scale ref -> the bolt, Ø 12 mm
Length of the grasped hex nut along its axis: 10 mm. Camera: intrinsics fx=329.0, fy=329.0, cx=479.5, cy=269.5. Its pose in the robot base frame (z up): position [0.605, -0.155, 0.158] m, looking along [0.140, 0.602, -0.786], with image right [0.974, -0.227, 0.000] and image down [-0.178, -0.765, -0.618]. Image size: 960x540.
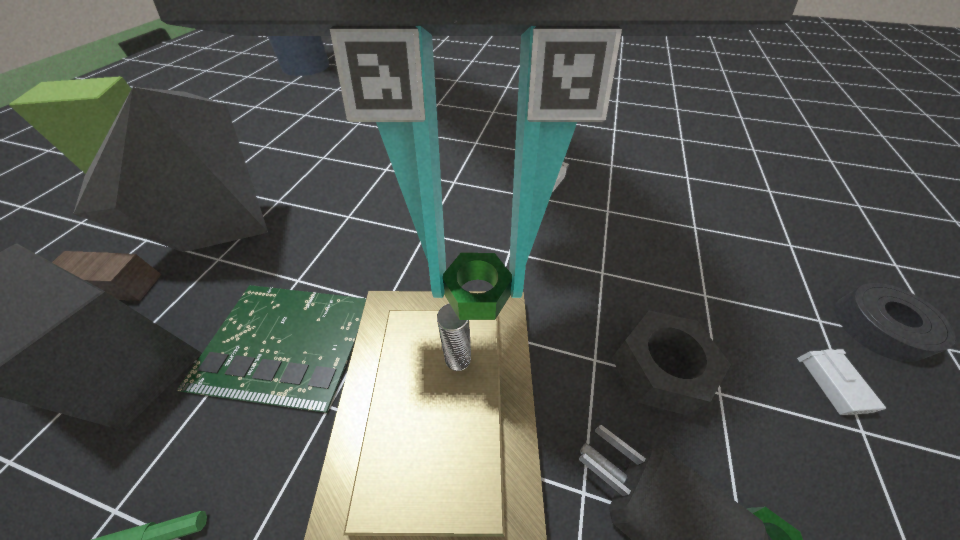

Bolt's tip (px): (452, 315)
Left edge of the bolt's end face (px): (436, 317)
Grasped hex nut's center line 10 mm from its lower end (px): (477, 276)
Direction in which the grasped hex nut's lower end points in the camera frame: [0.00, 0.63, 0.78]
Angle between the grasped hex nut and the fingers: 20°
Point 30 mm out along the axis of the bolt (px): (445, 263)
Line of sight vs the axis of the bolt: 31°
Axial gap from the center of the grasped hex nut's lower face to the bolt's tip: 13.0 mm
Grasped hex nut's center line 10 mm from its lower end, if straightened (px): (477, 276)
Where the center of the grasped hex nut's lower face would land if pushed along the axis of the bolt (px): (477, 315)

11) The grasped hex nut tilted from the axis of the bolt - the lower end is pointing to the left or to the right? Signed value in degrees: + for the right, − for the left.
0

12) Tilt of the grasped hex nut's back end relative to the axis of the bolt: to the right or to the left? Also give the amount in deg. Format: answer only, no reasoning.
0°

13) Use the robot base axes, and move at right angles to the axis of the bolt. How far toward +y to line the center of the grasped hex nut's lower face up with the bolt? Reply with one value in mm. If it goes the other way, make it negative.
1.7

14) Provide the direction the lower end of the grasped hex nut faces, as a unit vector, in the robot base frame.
[0.00, -0.01, -1.00]

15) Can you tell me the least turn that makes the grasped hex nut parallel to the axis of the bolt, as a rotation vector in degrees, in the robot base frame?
[1, 0, 0]
